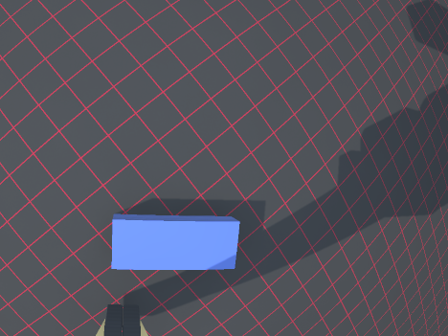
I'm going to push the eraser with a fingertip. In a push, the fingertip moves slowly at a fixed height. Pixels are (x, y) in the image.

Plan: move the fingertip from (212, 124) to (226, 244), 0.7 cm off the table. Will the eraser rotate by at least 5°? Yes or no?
Yes
